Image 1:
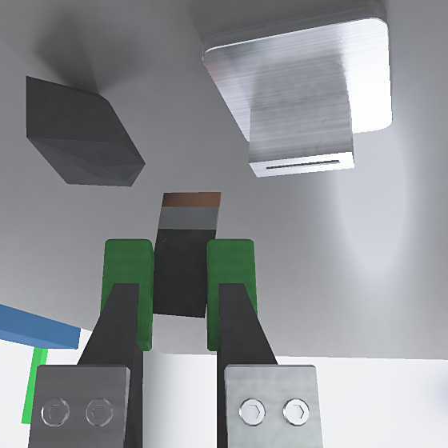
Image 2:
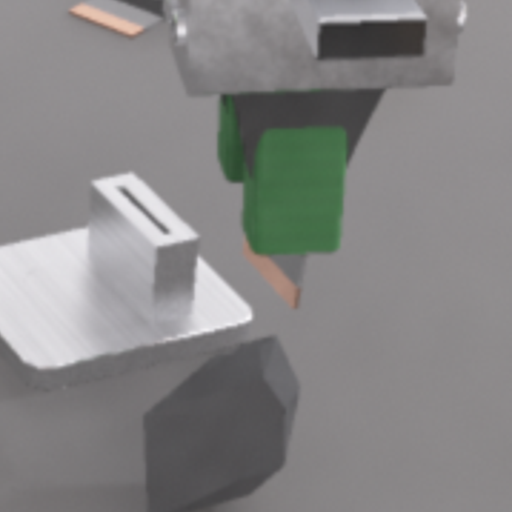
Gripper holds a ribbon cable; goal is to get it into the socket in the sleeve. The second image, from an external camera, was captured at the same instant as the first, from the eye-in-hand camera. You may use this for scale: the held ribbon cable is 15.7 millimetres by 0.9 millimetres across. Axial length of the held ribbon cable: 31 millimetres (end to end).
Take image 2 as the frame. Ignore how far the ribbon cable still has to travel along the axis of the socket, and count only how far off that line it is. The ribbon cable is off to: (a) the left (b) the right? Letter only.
b
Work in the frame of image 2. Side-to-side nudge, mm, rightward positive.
-21 mm
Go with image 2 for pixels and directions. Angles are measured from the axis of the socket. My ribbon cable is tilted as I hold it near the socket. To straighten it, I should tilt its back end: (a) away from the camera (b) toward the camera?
a
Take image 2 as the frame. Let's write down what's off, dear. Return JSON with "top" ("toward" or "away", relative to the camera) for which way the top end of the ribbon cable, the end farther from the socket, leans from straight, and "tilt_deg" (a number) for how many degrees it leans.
{"top": "toward", "tilt_deg": 4}
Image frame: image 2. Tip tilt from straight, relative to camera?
4° away from the camera.
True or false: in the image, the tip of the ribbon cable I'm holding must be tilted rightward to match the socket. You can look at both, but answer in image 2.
True
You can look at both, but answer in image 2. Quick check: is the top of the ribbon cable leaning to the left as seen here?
No.
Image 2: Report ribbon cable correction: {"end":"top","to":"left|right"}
{"end":"top","to":"left"}
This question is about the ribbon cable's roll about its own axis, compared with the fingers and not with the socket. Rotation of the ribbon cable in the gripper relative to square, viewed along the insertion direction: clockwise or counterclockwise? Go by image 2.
Counterclockwise
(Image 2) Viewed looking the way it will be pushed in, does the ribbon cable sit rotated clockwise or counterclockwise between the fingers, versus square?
counterclockwise
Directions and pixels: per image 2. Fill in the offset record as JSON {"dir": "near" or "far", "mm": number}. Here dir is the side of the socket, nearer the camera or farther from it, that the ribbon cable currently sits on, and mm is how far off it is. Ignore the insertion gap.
{"dir": "near", "mm": 21}
